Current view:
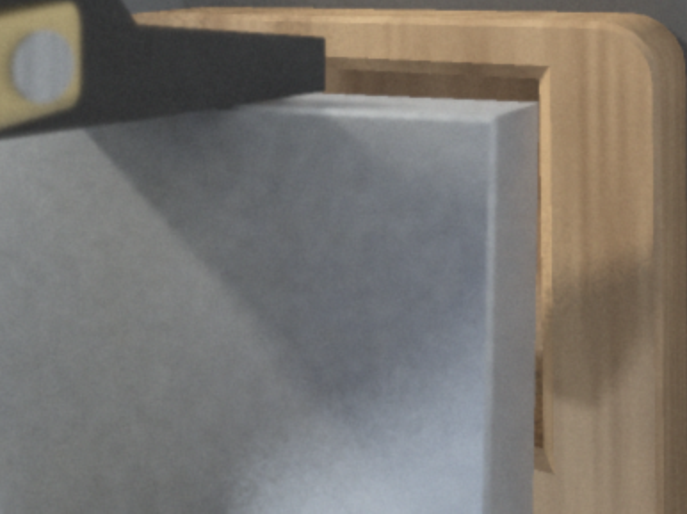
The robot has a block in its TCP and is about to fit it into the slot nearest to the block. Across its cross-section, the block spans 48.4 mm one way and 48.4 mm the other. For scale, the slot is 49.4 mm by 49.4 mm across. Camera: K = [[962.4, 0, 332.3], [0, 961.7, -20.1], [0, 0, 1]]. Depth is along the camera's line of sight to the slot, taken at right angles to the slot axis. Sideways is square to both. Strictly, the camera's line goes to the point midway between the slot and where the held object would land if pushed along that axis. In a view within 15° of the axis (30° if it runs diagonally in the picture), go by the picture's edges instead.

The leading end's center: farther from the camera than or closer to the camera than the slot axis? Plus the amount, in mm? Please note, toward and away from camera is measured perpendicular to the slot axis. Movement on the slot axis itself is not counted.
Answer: 5 mm closer
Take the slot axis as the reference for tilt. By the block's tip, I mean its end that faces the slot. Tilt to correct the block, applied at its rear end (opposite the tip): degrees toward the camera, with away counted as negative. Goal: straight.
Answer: -15°
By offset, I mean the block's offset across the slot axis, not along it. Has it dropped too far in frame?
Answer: Yes
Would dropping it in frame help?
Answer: No
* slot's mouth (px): (368, 243)
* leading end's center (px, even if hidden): (335, 292)
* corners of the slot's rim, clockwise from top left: (225, 64), (534, 80), (538, 455), (231, 379)
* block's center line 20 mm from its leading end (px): (281, 334)
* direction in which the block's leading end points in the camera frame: [0.28, 0.10, 0.95]
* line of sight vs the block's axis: 20 degrees
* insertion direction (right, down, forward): [0.49, -0.03, 0.87]
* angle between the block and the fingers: 21 degrees
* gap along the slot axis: 20 mm
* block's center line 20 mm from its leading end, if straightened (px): (241, 352)
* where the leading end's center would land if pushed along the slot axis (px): (403, 249)
